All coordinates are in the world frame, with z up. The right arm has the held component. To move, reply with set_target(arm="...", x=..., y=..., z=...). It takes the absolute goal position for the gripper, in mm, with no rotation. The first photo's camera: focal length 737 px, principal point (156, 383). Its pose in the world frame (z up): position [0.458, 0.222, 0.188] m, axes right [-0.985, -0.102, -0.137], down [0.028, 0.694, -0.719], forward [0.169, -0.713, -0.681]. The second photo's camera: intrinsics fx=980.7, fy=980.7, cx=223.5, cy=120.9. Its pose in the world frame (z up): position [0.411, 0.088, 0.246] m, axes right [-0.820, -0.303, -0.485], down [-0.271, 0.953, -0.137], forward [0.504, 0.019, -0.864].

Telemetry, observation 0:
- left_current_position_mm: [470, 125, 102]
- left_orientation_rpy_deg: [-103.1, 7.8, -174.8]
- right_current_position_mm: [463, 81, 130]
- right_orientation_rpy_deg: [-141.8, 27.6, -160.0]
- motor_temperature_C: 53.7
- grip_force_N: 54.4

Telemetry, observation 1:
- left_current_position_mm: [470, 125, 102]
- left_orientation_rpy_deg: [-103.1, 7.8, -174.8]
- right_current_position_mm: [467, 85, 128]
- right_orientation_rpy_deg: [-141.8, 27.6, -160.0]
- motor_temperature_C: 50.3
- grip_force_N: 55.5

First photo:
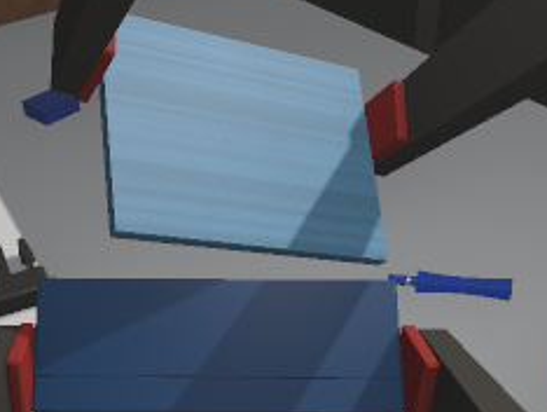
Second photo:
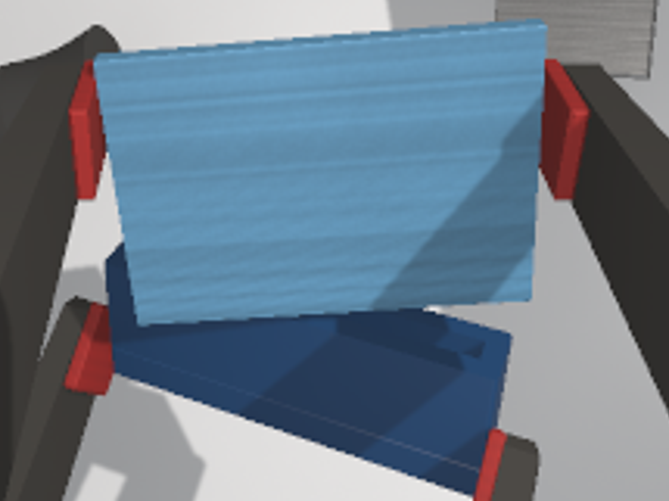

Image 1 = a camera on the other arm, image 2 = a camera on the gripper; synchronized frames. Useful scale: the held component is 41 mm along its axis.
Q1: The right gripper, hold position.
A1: set_target(arm="right", x=467, y=85, z=128)
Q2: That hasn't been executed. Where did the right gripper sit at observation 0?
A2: [463, 81, 130]
